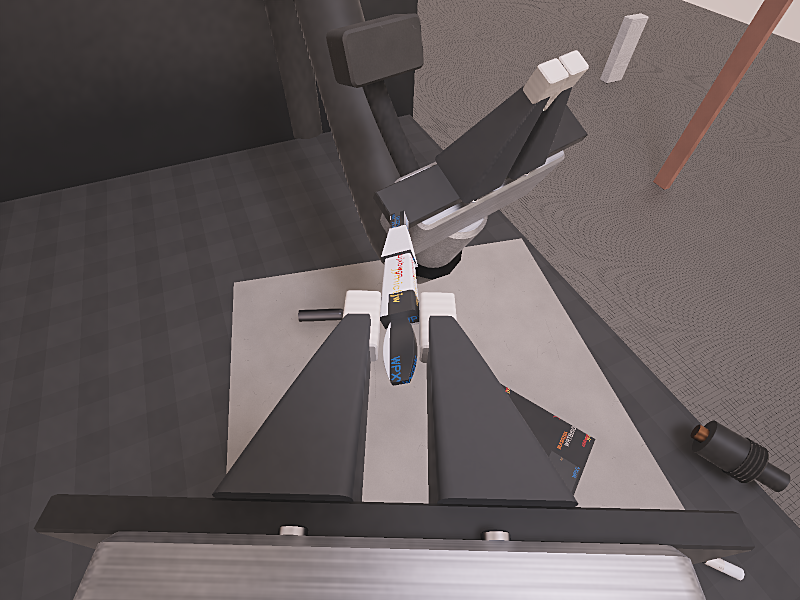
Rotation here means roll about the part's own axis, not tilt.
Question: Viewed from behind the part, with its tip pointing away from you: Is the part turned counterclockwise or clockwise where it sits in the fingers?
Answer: Counterclockwise
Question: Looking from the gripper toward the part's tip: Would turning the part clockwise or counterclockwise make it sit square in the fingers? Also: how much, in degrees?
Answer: 19.5° clockwise
